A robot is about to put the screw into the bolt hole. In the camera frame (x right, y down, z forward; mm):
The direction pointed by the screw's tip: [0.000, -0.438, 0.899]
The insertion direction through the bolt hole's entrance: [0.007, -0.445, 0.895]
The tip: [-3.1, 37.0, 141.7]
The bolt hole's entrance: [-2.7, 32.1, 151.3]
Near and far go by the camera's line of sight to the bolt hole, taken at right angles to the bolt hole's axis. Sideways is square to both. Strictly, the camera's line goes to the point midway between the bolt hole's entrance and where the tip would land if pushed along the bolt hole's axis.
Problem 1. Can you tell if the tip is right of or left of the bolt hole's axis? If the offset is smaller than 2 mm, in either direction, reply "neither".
neither
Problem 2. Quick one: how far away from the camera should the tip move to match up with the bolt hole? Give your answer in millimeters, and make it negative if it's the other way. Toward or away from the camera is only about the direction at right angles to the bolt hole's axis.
0
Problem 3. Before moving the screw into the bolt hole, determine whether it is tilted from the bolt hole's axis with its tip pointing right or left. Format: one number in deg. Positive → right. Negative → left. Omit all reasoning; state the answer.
-0.4
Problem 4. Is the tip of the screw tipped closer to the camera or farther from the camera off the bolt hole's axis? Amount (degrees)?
Farther, 0.5 deg
